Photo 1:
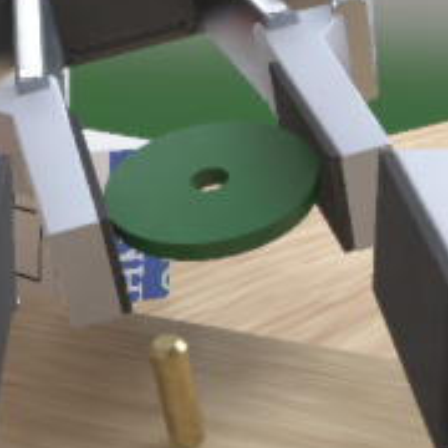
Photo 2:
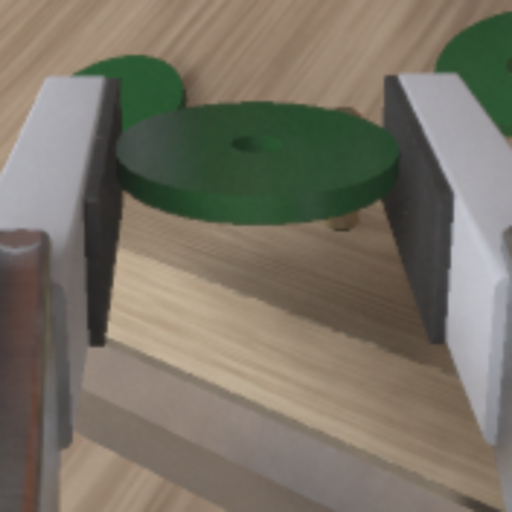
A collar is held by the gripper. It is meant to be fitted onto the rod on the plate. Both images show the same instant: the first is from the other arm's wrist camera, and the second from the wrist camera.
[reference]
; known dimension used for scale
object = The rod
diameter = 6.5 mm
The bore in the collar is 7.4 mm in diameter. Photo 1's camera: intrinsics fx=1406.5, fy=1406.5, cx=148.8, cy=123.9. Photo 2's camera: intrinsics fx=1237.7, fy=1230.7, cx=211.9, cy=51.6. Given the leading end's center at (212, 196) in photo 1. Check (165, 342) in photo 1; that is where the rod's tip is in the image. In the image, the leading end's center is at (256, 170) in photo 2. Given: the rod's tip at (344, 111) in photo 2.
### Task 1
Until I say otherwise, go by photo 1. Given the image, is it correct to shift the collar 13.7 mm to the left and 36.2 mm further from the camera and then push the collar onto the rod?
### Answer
No. That move goes the wrong way. Tilt the collar's tail end 2° further from the camera, pivoting on its leading end. Shift the collar 13.7 mm to the left and 36.2 mm nearer to the camera. Then push it straight on.
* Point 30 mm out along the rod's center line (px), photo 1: (129, 191)
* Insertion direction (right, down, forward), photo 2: [0.01, 0.95, 0.30]
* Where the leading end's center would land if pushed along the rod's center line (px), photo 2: (256, 194)
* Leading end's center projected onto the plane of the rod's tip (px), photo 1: (216, 213)
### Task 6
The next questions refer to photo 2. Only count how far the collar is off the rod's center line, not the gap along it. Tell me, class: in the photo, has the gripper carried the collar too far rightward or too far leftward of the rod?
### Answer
It has carried it too far leftward.
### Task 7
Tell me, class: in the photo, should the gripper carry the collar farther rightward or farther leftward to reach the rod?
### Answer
It should carry it farther rightward.
